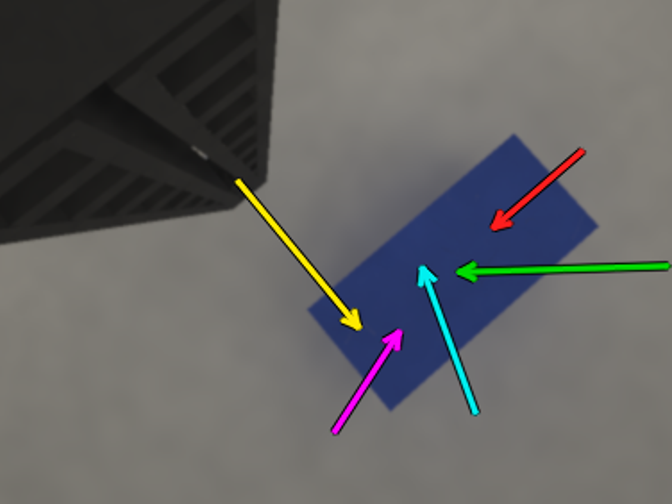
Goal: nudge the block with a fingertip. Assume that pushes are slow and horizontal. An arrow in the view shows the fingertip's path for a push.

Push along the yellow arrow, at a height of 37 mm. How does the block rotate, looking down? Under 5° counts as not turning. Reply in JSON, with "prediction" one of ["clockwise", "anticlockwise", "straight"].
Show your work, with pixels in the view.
The push goes from (238, 181) to (358, 326).
In the view, it goes mostly down.
The center of mass is at (443, 269). Projected to the push's height, it's at (449, 268).
The push's line passes left of the center of mass.
Pushing down, left of the center of mass, turns it counterclockwise.
Answer: {"prediction": "anticlockwise"}
